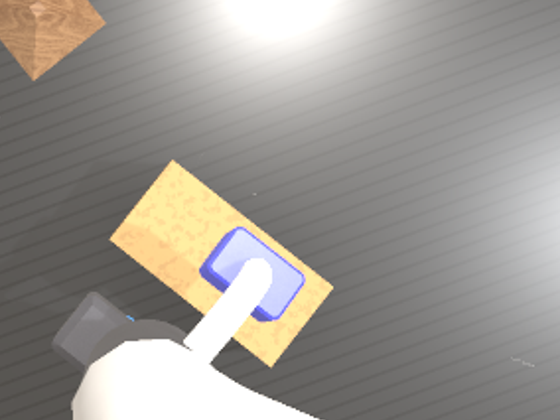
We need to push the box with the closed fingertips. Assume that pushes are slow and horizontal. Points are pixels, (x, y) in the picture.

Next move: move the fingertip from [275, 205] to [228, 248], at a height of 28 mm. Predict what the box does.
It slides along with almost no turn.
